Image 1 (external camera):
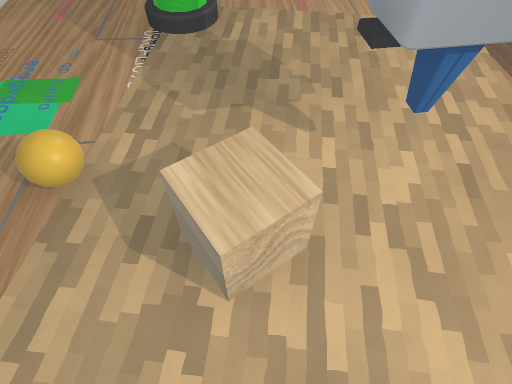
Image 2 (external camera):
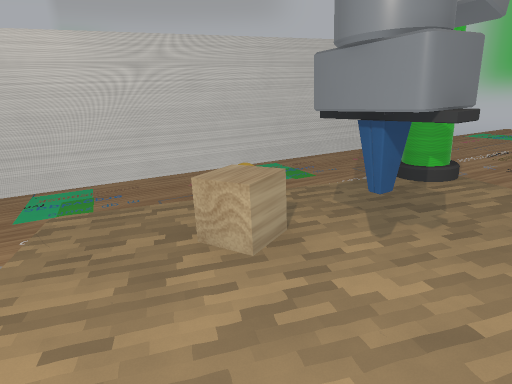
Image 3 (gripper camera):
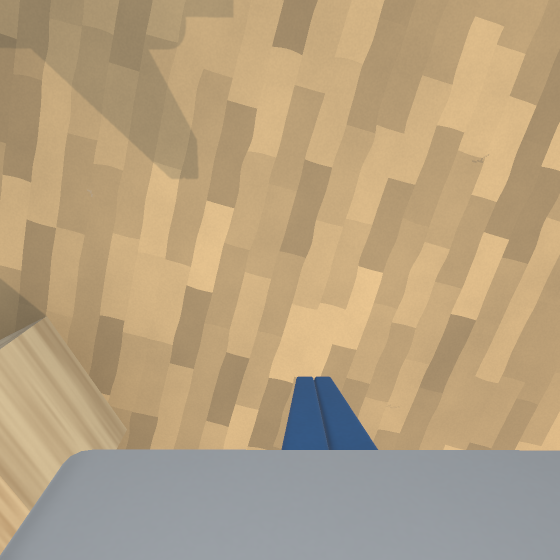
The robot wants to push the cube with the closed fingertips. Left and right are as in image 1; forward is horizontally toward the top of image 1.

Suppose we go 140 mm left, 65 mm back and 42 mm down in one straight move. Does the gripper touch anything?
Yes
